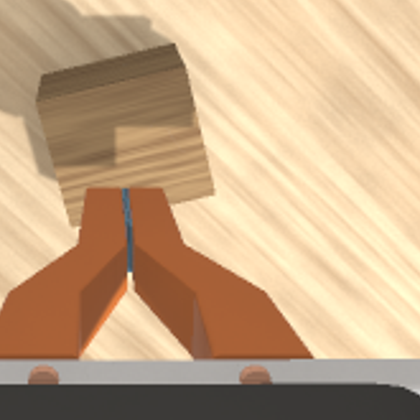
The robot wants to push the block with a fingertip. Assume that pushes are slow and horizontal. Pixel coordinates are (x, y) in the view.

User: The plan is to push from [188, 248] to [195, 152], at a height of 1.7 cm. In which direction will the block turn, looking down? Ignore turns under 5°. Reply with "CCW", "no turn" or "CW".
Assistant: CCW
